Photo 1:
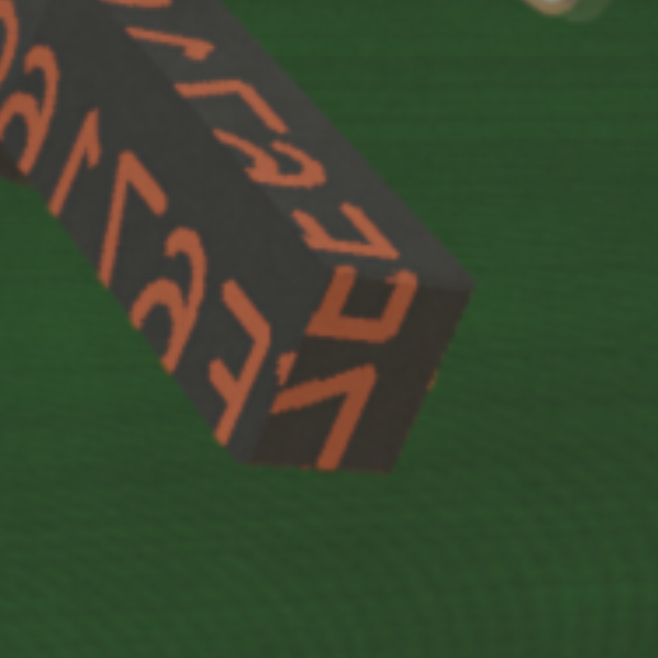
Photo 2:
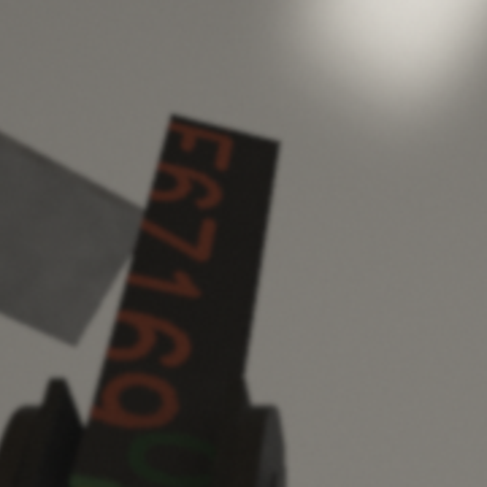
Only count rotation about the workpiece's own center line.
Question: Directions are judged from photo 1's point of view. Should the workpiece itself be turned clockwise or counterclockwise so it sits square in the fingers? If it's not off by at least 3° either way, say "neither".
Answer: Clockwise
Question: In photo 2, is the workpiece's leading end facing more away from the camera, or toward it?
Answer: Away
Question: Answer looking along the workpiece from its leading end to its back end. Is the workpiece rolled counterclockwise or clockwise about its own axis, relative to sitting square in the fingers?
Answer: Counterclockwise
